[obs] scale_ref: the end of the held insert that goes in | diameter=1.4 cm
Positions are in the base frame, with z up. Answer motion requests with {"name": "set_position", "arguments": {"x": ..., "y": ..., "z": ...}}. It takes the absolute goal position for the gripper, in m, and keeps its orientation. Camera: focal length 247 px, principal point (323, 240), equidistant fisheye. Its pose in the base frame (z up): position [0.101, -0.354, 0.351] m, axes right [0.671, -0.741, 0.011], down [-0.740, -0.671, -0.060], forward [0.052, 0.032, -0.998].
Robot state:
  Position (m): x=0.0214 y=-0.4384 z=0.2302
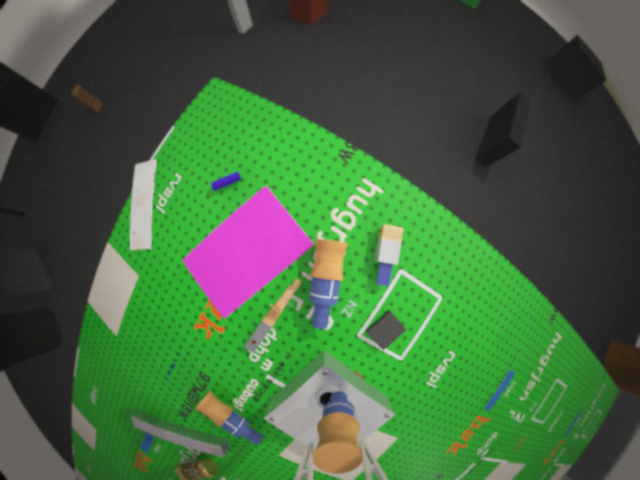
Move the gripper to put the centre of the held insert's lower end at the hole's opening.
{"name": "set_position", "arguments": {"x": 0.0133, "y": -0.4339, "z": 0.2286}}
